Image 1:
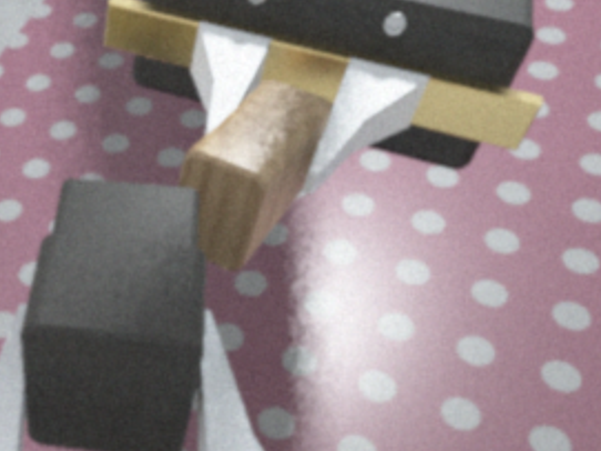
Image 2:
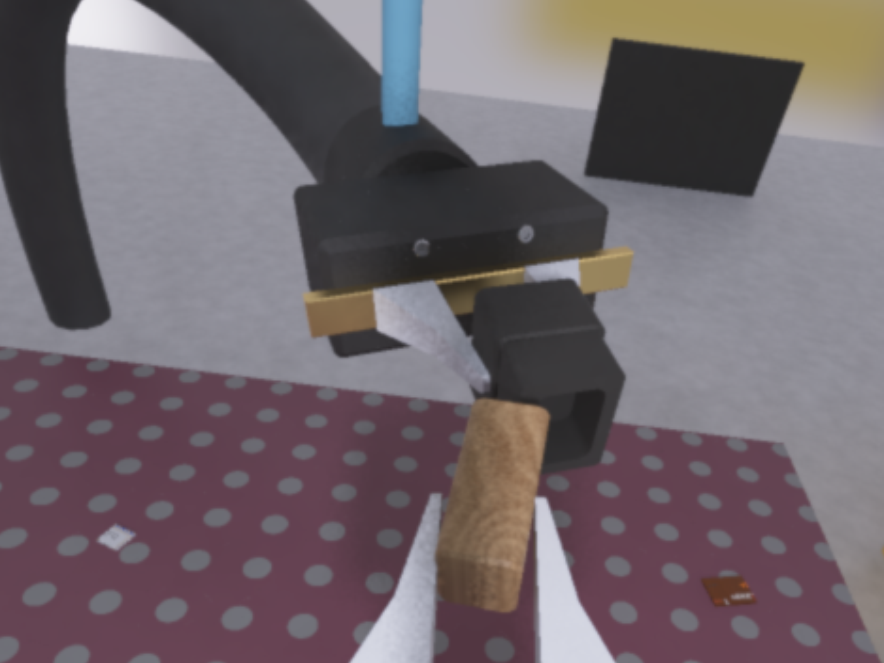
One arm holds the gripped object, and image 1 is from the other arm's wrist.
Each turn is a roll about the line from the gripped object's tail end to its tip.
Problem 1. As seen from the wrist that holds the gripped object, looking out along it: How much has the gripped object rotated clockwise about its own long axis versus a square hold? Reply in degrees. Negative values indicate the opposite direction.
-0.3
